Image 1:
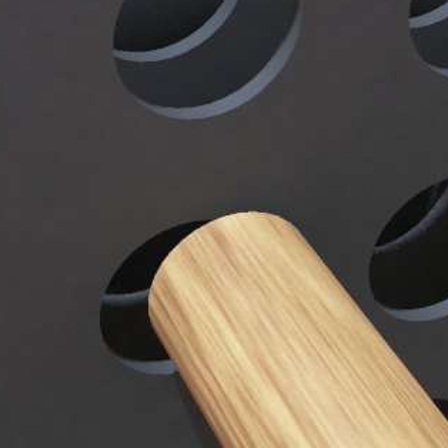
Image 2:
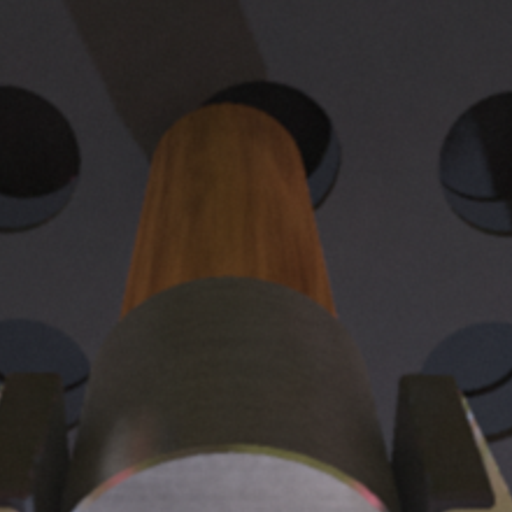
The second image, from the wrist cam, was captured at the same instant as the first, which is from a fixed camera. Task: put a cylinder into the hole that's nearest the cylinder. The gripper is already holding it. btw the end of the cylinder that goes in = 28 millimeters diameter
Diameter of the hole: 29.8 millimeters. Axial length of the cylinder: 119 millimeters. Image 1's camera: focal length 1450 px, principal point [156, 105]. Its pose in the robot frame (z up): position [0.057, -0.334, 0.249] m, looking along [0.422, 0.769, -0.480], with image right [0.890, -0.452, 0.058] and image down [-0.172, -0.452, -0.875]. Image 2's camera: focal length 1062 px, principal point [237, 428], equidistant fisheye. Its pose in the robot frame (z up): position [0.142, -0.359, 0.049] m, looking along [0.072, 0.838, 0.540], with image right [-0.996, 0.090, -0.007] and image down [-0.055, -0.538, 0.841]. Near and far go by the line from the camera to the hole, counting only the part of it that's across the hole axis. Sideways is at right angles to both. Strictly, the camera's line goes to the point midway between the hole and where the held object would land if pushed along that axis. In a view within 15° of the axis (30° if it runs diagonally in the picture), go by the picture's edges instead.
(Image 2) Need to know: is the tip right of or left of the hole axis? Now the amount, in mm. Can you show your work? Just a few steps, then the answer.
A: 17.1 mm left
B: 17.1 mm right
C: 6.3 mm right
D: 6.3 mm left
Tip at [226, 174], hole at [260, 158]
Gap along the axis ≈ 0.4 mm
Pushed straight in, it lands at [226, 173]
Its miss has a component of 34.2 px left
Scale that way ≈ 5.42 px/mm
Offset = 34.2 / 5.42 = 6.3 mm
Answer: D
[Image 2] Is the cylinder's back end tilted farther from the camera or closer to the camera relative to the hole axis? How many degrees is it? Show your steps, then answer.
If it were straight, the cylinder would be seen about 19° from end-on
It's seen about 18° from end-on
Its back end leans 19 - 18 = 1° closer to the camera, so its tip points farther from the camera
Answer: Closer, 1°
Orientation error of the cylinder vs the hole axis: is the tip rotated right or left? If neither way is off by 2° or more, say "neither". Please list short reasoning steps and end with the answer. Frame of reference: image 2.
Tip at [226, 174]
50 mm back along its center line: [227, 281]
If it were straight, that would be at [224, 288]
The difference has a component of 3.2 px right
At about 7.03 px/mm, that's 3.2 / 7.03 = 0.5 mm
Its back end leans asin(0.5 / 50) = 1° that way, so its tip points left
Answer: neither
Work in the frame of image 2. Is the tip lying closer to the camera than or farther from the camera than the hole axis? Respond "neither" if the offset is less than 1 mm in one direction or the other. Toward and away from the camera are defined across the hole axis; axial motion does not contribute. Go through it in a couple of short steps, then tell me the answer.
Image 2: tip at [226, 174], hole at [260, 158]
Image 1: tip at [225, 278], hole at [187, 299]
Let g be the gap along the axis, d the offset away from image 2's camera, and s the offset to the right in image 2
s ≈ -6.3 mm
In image 2 it looks 2.5 mm out along the axis: 0.31 g + 0.95 d + 0.05 s = 2.5
In image 1 it looks 0.7 mm out along the axis: 0.69 g - 0.64 d - 0.35 s = 0.7
Solving: g = 0.4 mm, d = 2.8 mm
Answer: Farther
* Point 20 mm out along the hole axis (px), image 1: [238, 376]
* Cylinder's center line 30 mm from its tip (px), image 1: [307, 399]
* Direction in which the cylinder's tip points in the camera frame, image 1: [-0.36, -0.49, 0.80]
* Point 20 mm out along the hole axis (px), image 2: [263, 195]
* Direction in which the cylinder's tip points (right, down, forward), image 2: [-0.01, -0.52, 0.85]
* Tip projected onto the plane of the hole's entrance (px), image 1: [224, 277]
